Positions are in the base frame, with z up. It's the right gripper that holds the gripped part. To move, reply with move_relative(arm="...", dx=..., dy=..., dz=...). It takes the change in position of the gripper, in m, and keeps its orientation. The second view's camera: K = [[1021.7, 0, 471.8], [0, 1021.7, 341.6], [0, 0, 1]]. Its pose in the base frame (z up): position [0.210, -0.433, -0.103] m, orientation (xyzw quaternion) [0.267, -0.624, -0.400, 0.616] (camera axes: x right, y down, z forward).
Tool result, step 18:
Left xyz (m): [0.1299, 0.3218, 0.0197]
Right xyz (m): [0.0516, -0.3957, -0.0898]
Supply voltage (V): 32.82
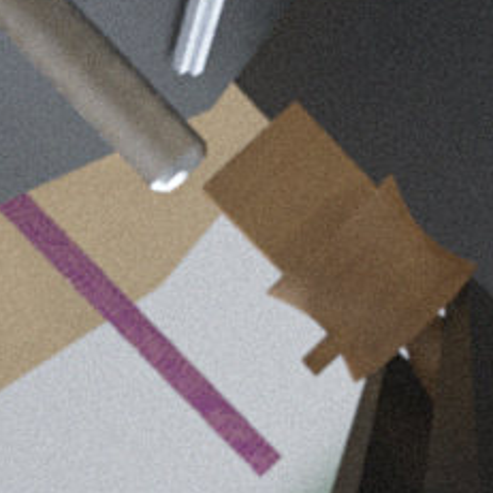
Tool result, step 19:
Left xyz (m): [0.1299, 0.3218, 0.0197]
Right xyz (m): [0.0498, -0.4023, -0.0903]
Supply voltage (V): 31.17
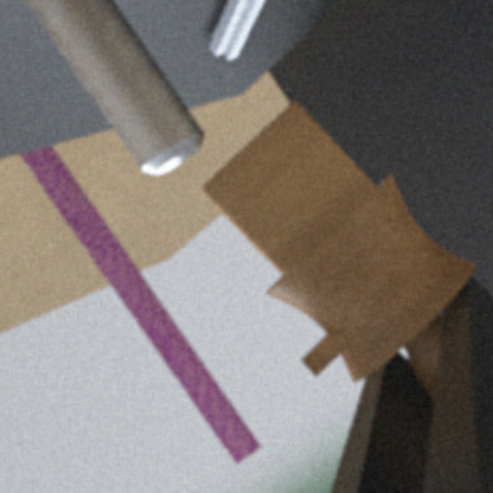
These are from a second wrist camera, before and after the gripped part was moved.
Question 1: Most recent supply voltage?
31.17 V
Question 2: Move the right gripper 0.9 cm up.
move_relative(arm="right", dx=0.0000, dy=0.0000, dz=0.0090)
